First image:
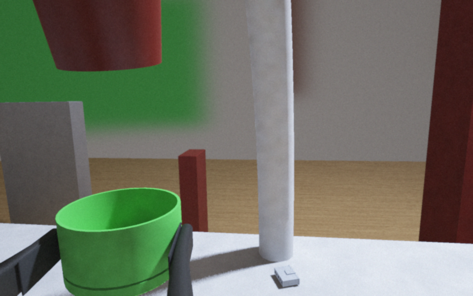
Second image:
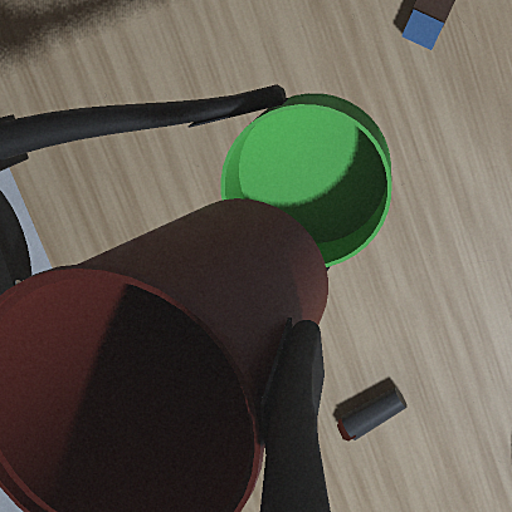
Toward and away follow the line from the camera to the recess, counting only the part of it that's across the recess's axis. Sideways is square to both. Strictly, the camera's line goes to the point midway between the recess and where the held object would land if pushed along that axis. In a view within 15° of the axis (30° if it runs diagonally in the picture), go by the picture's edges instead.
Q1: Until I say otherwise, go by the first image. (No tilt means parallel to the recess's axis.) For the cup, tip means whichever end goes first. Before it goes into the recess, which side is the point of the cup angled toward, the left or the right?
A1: It's angled toward the right.
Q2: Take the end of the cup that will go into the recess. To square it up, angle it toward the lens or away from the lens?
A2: Toward the lens
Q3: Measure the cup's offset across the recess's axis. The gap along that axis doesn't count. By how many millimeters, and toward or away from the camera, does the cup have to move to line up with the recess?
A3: 9.9 mm away from the camera.
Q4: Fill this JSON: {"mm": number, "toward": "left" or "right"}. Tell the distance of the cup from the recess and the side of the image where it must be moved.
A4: {"mm": 0.9, "toward": "left"}
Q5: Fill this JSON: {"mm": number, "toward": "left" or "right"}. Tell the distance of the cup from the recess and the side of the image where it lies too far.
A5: {"mm": 0.9, "toward": "right"}
